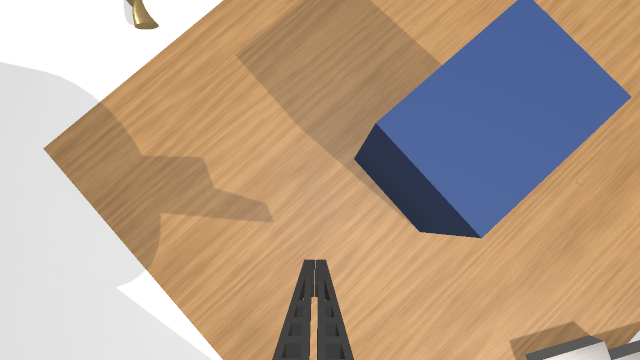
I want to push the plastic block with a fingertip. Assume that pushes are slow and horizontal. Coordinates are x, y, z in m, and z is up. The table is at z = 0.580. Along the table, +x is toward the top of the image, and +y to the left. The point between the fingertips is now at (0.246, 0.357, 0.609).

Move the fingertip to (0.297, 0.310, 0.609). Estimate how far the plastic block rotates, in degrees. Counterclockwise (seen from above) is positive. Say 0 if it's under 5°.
-9

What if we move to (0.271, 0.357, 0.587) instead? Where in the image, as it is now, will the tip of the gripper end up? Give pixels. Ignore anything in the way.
(315, 208)

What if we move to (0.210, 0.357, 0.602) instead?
(314, 349)

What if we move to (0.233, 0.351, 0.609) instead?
(329, 297)
